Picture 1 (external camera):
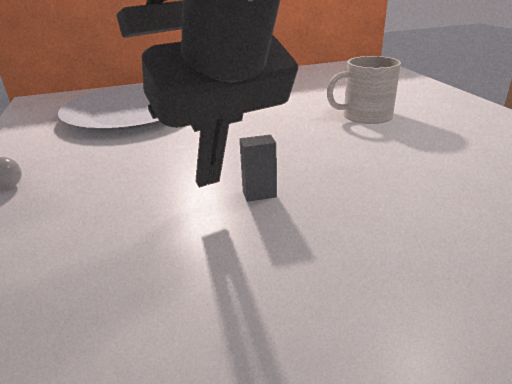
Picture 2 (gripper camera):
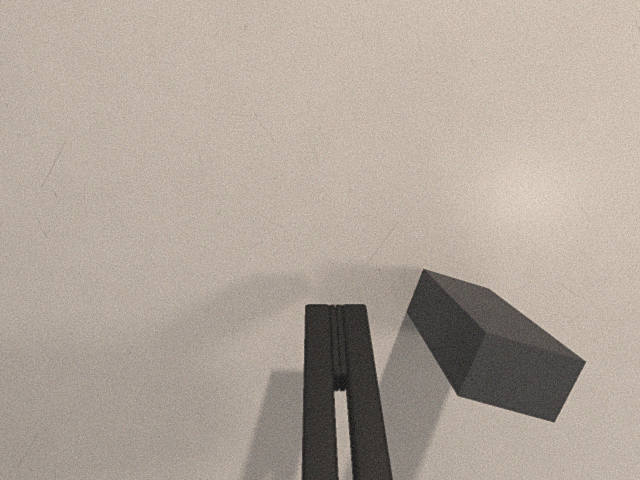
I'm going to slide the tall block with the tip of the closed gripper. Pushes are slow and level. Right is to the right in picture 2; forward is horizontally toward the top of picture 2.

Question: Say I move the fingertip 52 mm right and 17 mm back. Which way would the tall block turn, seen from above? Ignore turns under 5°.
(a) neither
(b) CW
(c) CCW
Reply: c

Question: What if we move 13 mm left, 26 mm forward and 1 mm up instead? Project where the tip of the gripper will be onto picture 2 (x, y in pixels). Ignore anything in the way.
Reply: (302, 253)

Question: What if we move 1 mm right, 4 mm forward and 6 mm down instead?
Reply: (337, 297)

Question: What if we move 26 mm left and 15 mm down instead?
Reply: (274, 299)

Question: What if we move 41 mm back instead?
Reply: (334, 400)

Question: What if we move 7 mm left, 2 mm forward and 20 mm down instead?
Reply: (316, 290)

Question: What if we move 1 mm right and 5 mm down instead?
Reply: (336, 307)

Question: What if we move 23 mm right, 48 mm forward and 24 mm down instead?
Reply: (384, 189)
